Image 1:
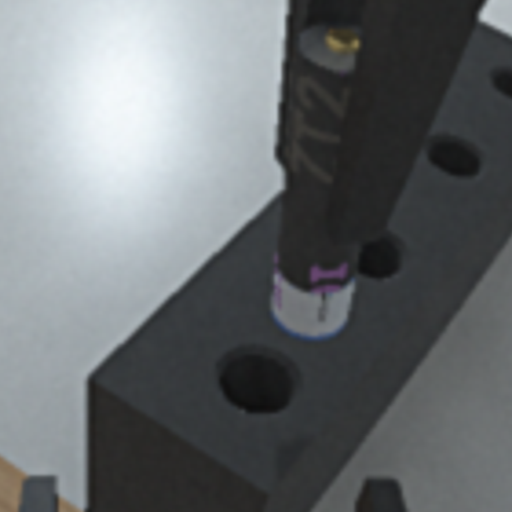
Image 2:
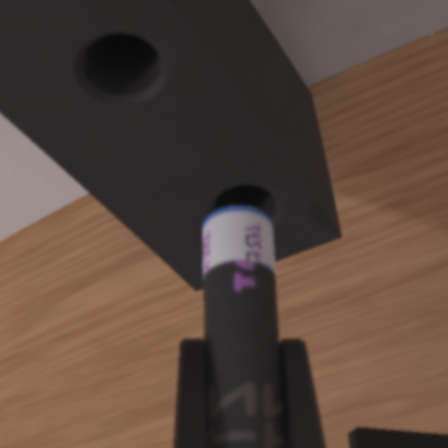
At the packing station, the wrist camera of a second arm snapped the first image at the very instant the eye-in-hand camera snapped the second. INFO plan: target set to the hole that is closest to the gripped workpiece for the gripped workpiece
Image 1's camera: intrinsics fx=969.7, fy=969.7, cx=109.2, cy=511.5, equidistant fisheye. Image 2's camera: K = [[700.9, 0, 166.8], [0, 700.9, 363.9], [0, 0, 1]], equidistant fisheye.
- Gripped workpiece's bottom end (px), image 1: (309, 312)
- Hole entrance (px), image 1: (258, 379)
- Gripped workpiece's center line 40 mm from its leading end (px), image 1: (339, 75)
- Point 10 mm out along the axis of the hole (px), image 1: (269, 334)
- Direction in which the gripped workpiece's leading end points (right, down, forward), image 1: [0.07, 0.49, 0.87]
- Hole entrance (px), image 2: (245, 211)
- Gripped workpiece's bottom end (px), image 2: (237, 224)
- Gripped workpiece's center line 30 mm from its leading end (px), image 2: (243, 411)
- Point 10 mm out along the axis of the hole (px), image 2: (250, 257)
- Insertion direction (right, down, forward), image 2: [0.00, -0.87, 0.50]
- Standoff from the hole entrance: 9.5 mm
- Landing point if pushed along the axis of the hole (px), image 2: (233, 180)
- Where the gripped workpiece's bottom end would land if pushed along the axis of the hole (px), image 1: (297, 355)
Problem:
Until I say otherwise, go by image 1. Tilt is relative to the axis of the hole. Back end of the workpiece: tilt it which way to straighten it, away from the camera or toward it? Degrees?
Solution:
Away from the camera, 2°
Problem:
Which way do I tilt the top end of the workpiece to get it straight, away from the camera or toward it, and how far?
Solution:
Away from the camera, 2 degrees
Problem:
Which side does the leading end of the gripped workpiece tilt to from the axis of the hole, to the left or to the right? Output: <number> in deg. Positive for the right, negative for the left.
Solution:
5
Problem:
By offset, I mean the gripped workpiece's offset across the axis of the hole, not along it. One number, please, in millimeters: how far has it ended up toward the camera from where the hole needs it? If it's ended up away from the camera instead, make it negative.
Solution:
-6.4 mm
